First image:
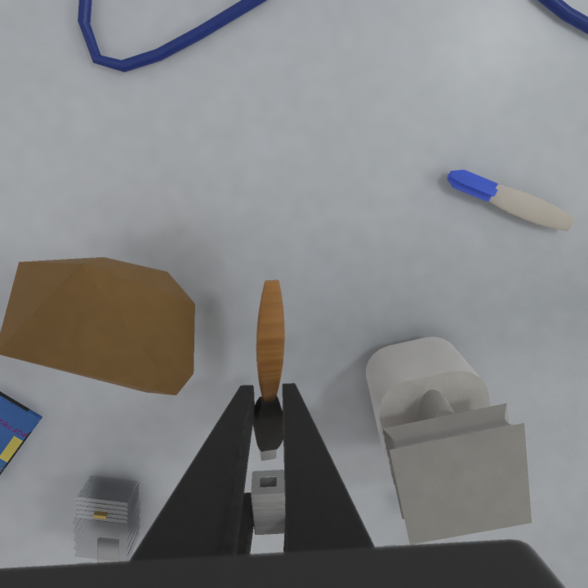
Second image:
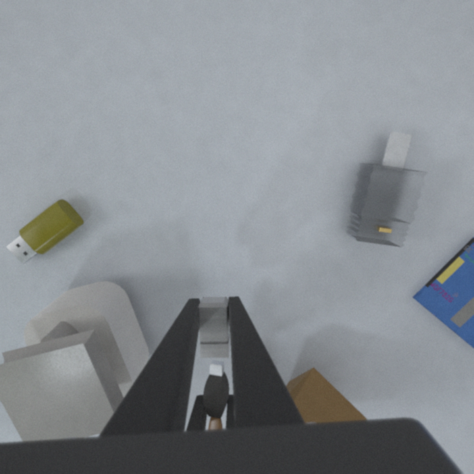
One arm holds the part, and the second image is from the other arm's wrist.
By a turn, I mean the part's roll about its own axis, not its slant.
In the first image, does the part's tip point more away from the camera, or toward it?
Away

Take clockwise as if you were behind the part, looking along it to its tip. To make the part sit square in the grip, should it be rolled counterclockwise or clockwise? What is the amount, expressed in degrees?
Clockwise, 11.1 deg
